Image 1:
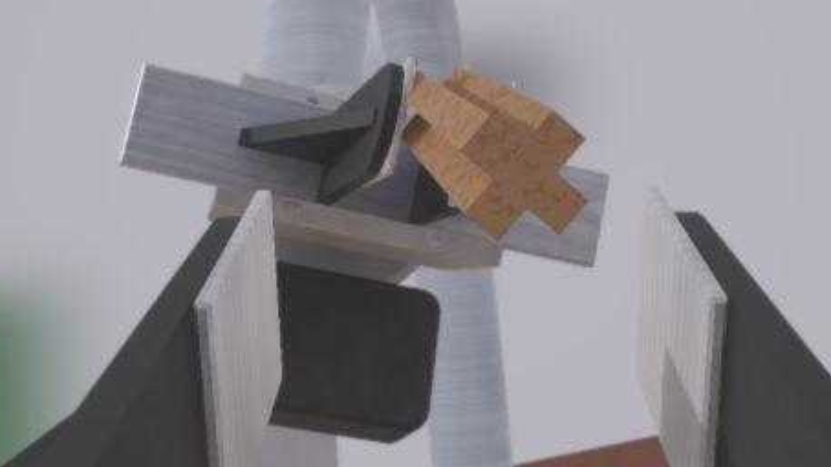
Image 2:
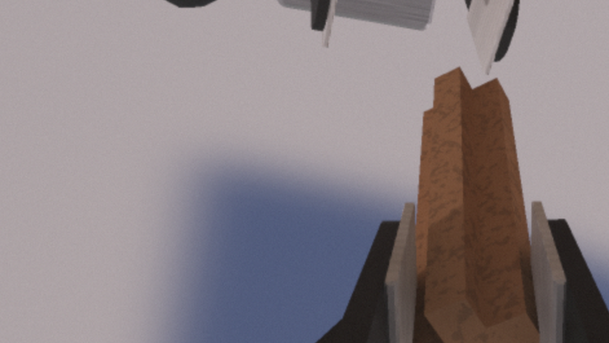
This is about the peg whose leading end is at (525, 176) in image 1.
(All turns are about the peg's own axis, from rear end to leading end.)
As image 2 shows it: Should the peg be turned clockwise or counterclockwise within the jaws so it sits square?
Clockwise

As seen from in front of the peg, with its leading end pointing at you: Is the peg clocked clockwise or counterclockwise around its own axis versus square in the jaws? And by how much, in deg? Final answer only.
Clockwise, 26.3°

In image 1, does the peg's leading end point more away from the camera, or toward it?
Toward
